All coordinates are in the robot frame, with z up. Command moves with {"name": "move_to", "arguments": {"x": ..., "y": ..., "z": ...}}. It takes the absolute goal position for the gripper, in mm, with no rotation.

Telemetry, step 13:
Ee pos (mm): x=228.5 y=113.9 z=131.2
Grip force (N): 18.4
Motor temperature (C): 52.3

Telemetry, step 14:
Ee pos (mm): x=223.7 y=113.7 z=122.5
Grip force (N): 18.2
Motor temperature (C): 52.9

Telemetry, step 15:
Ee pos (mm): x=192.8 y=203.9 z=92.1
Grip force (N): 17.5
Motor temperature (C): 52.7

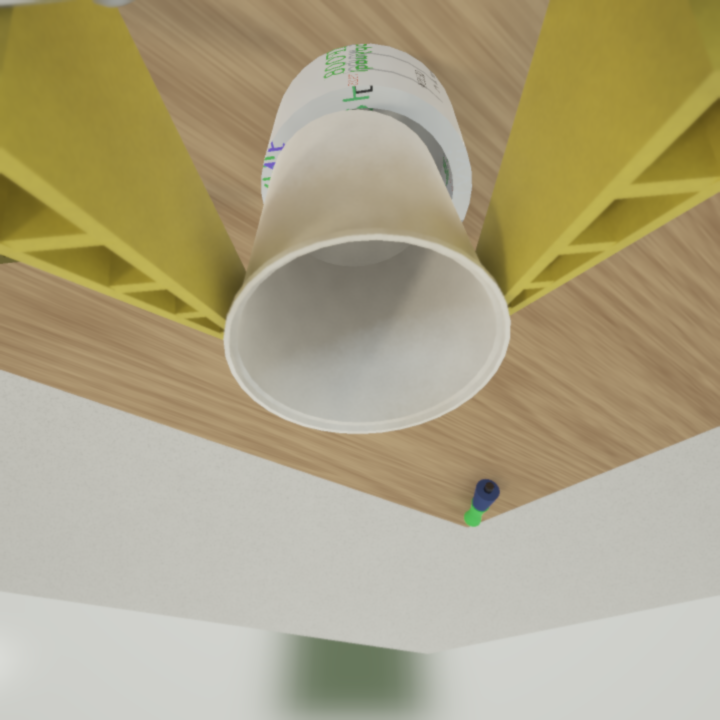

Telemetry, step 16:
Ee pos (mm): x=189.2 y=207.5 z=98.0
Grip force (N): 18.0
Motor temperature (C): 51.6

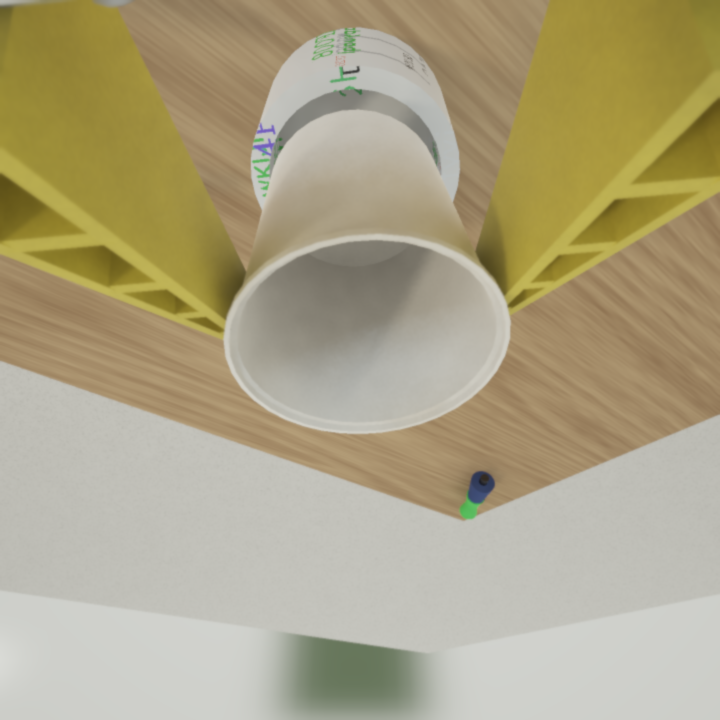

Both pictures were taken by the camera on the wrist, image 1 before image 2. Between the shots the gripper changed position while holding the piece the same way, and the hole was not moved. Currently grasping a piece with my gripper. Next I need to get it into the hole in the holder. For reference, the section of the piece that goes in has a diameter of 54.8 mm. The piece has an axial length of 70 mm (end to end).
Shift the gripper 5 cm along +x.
{"name": "move_to", "arguments": {"x": 239.2, "y": 207.5, "z": 98.0}}
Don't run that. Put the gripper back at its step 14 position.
{"name": "move_to", "arguments": {"x": 223.7, "y": 113.7, "z": 122.5}}
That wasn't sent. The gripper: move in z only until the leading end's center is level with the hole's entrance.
{"name": "move_to", "arguments": {"x": 189.2, "y": 207.5, "z": 81.5}}
